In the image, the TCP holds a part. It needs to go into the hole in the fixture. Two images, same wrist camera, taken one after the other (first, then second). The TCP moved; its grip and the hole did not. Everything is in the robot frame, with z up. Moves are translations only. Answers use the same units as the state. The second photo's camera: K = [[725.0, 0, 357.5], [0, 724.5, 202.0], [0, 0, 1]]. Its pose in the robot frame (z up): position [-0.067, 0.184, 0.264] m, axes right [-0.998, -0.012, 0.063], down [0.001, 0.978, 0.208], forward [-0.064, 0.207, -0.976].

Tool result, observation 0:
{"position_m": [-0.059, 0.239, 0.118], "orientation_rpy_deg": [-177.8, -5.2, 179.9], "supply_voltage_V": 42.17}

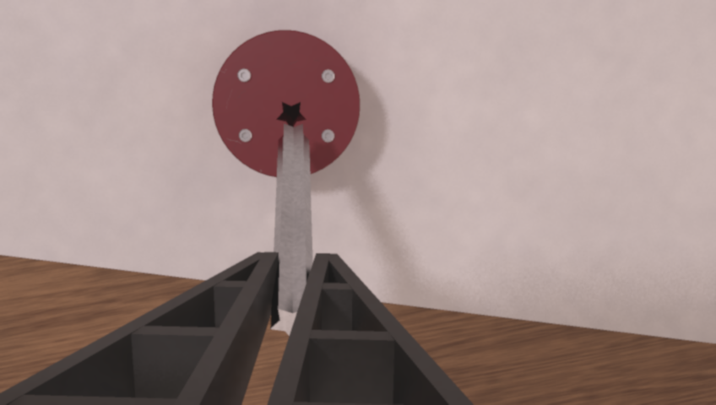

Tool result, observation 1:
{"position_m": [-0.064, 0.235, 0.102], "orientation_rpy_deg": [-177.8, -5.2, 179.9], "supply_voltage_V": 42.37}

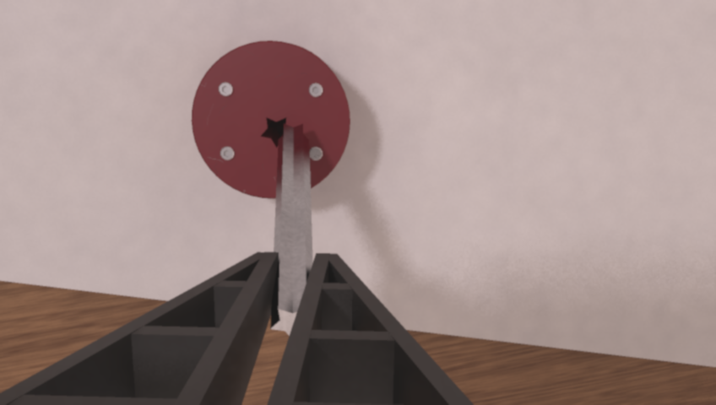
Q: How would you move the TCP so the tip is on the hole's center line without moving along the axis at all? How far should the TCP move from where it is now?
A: [0.006, 0.000, 0.000]
